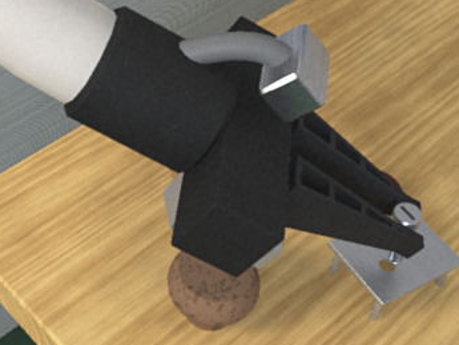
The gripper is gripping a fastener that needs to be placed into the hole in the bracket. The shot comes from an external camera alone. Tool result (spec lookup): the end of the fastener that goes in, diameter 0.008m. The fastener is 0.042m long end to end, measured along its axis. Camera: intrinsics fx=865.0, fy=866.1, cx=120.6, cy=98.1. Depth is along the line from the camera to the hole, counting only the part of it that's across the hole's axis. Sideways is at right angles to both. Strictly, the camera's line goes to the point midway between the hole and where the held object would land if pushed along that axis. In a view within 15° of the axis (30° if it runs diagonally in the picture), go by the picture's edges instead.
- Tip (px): x=395, y=257
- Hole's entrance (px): x=387, y=264
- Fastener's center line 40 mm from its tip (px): x=406, y=215
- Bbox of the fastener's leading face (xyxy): [388, 252, 402, 263]
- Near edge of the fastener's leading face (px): x=393, y=263
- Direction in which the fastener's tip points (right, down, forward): [0.08, 0.70, 0.71]
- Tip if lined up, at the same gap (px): x=390, y=256
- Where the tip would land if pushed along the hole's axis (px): x=392, y=265
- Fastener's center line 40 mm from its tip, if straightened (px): x=414, y=213
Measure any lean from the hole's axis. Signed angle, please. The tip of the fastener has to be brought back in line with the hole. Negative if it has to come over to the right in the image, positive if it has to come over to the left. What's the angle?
5°
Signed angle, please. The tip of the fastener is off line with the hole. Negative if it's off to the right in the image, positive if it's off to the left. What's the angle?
-5°
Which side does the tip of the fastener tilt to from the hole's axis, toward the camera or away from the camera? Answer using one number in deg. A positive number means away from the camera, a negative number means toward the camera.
4
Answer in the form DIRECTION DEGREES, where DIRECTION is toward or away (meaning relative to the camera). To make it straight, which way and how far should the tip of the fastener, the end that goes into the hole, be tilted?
toward 4
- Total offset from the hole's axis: 2.9 mm
